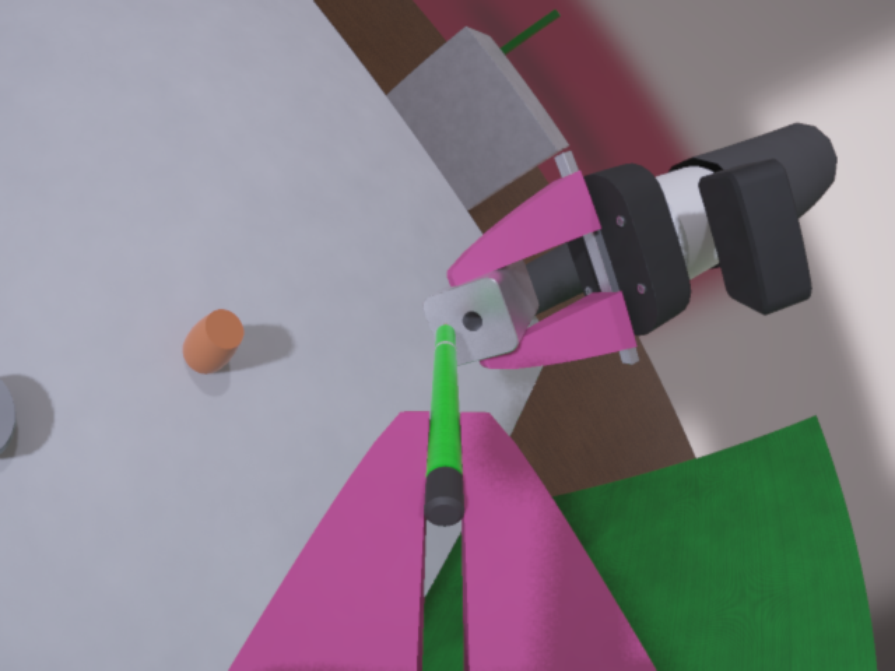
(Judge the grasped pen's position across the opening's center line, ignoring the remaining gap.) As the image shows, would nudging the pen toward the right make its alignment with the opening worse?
No
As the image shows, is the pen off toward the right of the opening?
No
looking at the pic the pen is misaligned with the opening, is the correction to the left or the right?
to the right
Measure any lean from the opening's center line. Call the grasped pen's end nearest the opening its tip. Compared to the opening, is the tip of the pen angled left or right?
Left.
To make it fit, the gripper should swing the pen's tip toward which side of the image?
Right
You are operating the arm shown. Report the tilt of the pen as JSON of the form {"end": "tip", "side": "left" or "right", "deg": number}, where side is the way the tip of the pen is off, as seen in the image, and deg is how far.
{"end": "tip", "side": "left", "deg": 19}
